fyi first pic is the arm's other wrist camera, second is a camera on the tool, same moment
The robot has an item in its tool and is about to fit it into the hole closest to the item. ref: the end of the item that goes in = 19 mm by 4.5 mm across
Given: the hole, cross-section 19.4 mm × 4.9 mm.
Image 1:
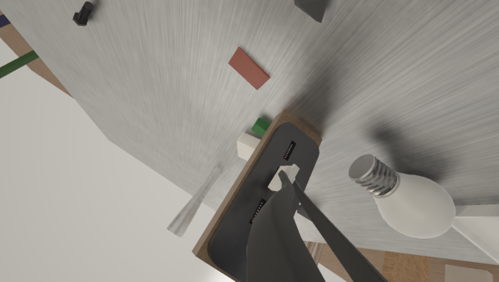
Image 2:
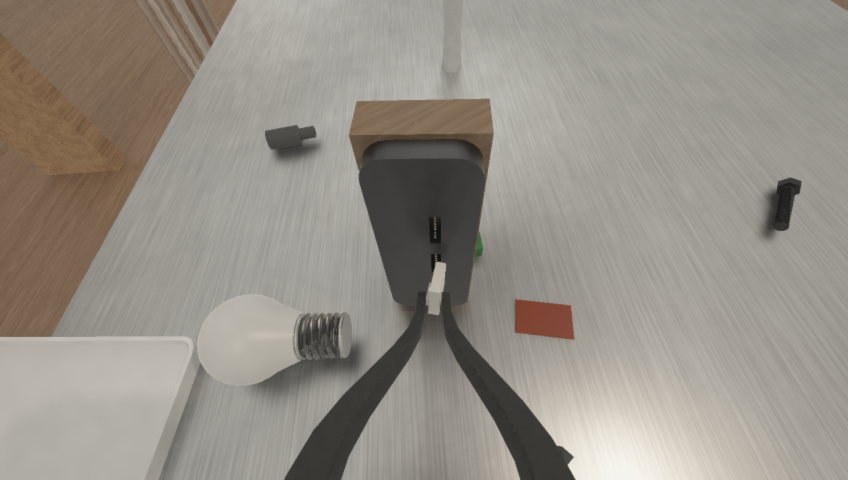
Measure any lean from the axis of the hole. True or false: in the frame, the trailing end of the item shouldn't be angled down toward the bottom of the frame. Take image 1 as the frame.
True
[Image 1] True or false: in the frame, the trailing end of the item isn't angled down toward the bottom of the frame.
False
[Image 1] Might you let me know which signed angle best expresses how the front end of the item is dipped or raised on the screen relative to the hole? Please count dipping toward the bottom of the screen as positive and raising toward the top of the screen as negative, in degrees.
-11°
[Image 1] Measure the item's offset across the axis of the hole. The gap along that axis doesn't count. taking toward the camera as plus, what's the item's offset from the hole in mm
+3 mm
